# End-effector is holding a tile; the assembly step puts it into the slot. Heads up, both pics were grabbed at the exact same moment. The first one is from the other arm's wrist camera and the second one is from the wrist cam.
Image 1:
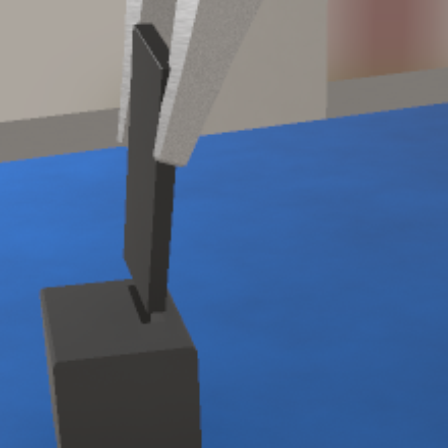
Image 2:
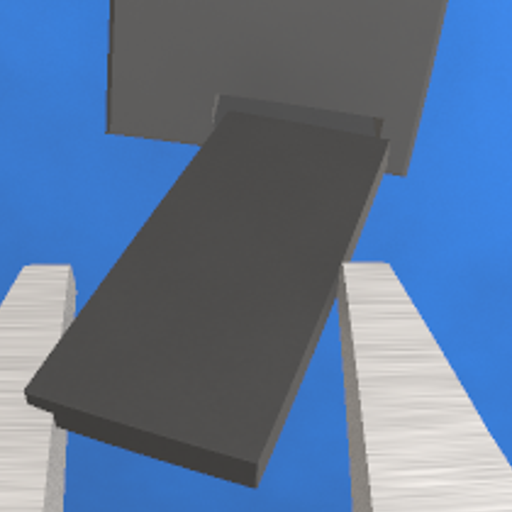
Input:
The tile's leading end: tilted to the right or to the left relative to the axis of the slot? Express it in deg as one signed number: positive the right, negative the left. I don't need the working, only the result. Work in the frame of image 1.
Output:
-6
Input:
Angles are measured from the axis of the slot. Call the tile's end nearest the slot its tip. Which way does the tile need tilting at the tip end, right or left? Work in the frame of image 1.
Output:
Right
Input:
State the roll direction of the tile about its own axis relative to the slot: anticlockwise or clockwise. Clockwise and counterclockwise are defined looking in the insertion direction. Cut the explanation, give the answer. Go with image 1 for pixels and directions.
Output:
Anticlockwise
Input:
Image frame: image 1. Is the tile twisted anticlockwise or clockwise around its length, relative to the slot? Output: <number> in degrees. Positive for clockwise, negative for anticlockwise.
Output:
-6
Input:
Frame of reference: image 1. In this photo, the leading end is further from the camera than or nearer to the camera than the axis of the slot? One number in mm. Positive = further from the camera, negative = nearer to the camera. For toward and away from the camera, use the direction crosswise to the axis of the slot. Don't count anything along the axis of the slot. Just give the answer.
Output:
2
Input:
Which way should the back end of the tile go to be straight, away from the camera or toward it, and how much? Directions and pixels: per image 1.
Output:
Away from the camera, 13 degrees.
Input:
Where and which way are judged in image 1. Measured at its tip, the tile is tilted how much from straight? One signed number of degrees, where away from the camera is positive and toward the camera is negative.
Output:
+13°
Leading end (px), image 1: (143, 284)
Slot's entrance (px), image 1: (145, 302)
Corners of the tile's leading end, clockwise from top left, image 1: (123, 258), (140, 256), (165, 312), (147, 314)
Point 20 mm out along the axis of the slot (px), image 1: (141, 239)
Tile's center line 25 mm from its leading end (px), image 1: (147, 211)
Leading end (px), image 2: (307, 136)
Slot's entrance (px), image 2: (297, 121)
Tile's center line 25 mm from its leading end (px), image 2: (265, 211)
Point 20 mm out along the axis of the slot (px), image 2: (293, 175)
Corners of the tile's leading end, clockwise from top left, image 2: (229, 109), (390, 139), (387, 165), (229, 134)
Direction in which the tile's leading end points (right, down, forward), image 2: [0.37, -0.61, 0.70]
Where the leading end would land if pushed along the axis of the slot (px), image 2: (308, 123)
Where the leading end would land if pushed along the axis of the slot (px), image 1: (144, 300)
